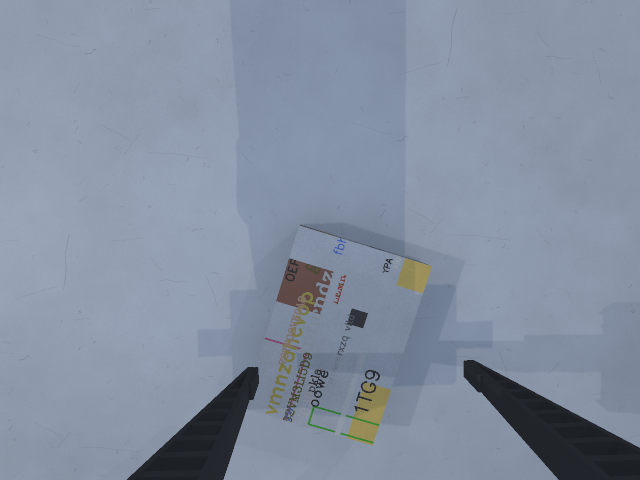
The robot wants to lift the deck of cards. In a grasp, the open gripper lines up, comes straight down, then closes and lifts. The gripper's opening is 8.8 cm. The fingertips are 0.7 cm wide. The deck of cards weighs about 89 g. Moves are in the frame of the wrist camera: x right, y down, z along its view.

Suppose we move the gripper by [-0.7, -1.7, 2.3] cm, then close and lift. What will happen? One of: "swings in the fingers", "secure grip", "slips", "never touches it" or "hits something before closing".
secure grip

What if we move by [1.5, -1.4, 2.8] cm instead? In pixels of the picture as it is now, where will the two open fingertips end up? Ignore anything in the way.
[297, 325] and [468, 319]

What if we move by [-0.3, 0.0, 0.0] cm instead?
[252, 374] and [457, 368]

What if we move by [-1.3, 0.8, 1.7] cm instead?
[238, 378] and [422, 372]

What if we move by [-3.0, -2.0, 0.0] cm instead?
[189, 328] and [393, 322]
